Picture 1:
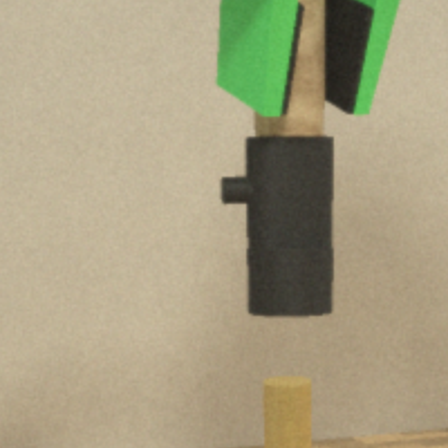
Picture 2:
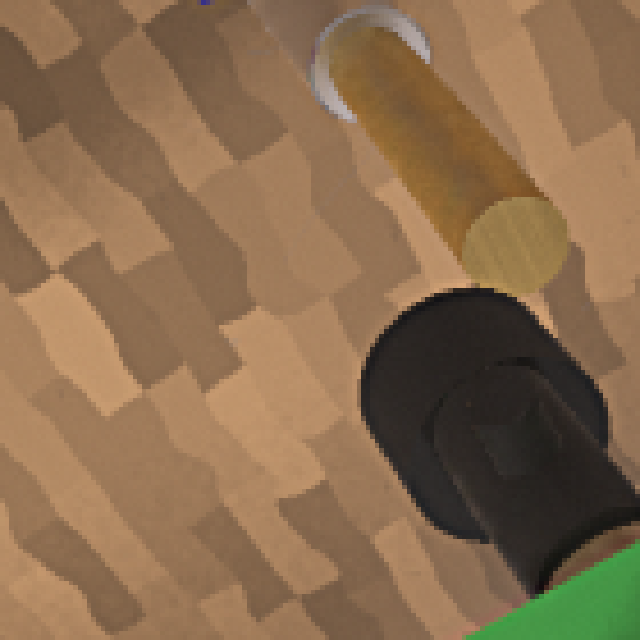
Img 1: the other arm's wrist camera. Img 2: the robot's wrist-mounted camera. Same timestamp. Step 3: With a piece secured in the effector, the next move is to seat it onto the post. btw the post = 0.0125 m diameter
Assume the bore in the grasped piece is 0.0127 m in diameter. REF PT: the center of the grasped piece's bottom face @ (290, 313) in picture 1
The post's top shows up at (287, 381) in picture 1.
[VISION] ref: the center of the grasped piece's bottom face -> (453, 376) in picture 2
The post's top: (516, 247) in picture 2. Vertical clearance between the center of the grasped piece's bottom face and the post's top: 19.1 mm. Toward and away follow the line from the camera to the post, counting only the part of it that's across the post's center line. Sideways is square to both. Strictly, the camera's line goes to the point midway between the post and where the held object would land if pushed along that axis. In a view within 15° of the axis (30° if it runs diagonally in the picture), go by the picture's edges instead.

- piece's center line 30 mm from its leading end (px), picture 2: (582, 547)
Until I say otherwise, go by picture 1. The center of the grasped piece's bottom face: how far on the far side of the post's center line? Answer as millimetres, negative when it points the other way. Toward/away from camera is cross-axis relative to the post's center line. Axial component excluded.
-13.6
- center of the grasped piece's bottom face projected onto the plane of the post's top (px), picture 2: (401, 290)
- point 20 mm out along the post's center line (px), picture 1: (286, 300)
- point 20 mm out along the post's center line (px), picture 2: (583, 333)
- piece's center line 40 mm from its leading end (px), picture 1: (289, 126)
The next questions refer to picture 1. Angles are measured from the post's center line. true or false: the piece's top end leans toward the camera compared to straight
false
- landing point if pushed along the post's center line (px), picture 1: (291, 393)
